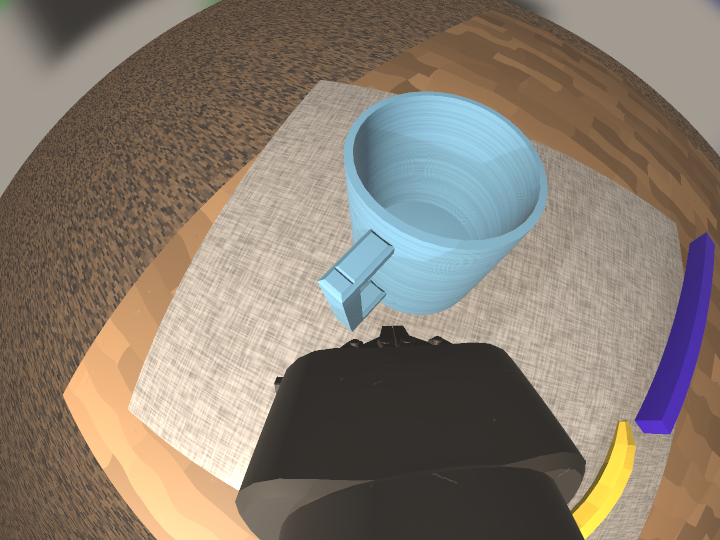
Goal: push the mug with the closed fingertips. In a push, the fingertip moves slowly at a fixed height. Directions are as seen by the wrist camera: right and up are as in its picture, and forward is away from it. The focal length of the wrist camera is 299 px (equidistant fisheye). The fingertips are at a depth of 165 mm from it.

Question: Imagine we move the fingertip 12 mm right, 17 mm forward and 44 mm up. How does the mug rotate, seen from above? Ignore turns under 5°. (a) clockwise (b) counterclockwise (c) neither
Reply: c
